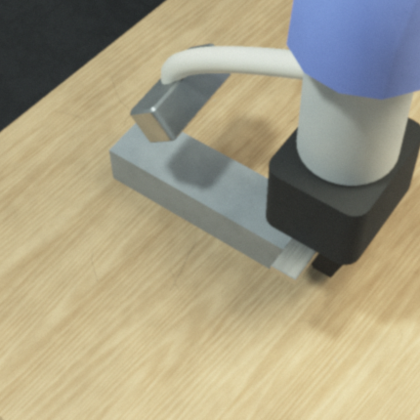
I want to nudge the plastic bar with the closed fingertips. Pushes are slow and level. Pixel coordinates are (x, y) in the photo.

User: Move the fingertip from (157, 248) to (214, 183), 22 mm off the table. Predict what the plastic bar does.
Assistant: It slides along with almost no turn.
